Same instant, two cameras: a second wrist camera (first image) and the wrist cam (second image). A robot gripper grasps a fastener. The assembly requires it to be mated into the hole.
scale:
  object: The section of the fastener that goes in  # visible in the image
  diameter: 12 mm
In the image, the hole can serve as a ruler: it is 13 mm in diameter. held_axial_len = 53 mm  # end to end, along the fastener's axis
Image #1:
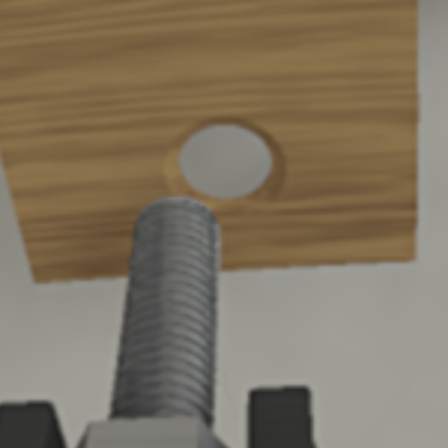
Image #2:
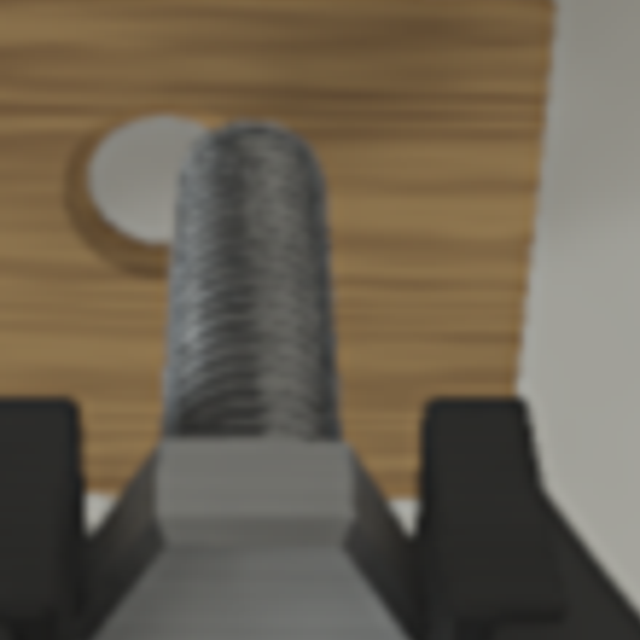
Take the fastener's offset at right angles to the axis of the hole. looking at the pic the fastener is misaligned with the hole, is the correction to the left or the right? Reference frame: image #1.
to the right
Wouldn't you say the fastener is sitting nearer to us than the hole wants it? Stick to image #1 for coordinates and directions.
No
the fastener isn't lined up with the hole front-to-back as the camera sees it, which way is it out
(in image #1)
back, away from the camera
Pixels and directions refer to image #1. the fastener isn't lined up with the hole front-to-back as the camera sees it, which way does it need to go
forward, toward the camera
